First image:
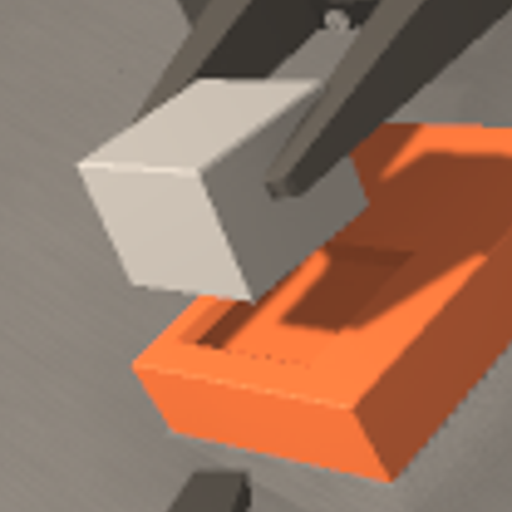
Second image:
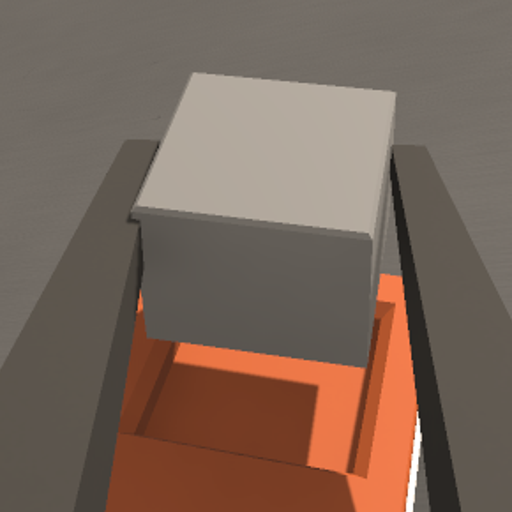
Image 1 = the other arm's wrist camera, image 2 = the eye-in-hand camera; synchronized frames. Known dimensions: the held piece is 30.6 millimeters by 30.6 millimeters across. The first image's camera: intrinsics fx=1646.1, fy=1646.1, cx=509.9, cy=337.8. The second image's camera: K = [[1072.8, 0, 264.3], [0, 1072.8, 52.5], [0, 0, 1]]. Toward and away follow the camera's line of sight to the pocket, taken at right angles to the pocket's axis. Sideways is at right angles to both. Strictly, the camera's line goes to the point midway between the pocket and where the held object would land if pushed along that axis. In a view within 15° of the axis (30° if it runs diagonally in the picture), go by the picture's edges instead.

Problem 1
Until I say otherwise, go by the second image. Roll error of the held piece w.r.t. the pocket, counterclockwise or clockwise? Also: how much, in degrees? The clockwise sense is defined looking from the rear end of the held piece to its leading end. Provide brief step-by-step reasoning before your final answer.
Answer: Across its leading end, its midline runs from [179, 262] to [374, 287]
Matched to the pocket, that would run from [180, 260] to [374, 288]
So it's rolled about 1° counterclockwise
Answer: 1° counterclockwise

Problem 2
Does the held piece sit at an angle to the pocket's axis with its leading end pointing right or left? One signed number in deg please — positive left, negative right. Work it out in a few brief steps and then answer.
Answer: Leading end at [275, 274]
20 mm back along its center line: [272, 171]
If it were straight, that would be at [277, 162]
The difference has a component of 4.8 px left
At about 7.23 px/mm, that's 4.8 / 7.23 = 0.7 mm
Its rear end leans asin(0.7 / 20) = 2° that way, so its leading end points right
Answer: -2

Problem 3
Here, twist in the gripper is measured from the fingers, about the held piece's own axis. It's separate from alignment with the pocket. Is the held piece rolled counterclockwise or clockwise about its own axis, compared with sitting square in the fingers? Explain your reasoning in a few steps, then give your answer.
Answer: Across its leading end, its midline runs from [179, 262] to [374, 287]
Square in the fingers, that would run from [176, 274] to [375, 274]
So it's rolled about 10° clockwise
Answer: Clockwise

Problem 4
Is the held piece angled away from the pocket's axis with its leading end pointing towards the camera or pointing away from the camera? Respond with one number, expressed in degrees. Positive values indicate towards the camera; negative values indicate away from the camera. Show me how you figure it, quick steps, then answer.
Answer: If it were straight, the held piece would be seen about 50° from end-on
It's seen about 44° from end-on
Its rear end leans 50 - 44 = 6° towards the camera, so its leading end points away from the camera
Answer: -6

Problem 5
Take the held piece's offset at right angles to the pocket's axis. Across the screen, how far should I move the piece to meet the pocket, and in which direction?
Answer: 1.2 mm to the left

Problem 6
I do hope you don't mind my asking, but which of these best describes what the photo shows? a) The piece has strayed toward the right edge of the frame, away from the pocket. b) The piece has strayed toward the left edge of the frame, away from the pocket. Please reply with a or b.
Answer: a

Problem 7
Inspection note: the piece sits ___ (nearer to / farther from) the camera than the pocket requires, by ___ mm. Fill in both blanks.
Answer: Farther from, 4.6 mm

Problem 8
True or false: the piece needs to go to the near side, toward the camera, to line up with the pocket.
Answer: True
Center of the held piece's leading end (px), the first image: [251, 247]
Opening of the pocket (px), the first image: [300, 289]
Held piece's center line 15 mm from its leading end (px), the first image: [220, 172]
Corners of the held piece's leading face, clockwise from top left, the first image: [138, 285], [249, 199], [365, 209], [254, 302]
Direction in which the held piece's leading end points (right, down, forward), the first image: [0.28, 0.82, 0.50]
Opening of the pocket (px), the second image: [265, 362]
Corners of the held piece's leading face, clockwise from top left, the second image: [202, 197], [384, 218], [362, 367], [152, 337]
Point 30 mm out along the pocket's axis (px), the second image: [268, 200]
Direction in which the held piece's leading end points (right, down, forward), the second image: [0.02, 0.83, 0.56]
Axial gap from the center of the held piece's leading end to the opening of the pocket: 13.2 mm
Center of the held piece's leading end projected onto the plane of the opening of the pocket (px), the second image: [274, 341]
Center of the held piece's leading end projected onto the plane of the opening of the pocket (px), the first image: [283, 306]

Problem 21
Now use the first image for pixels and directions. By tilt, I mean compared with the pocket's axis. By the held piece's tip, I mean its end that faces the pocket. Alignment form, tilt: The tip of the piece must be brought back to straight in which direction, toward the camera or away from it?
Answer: The tip must be brought back 3° away from the camera.

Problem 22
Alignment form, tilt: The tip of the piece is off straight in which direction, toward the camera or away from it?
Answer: The tip is off straight by 3° toward the camera.
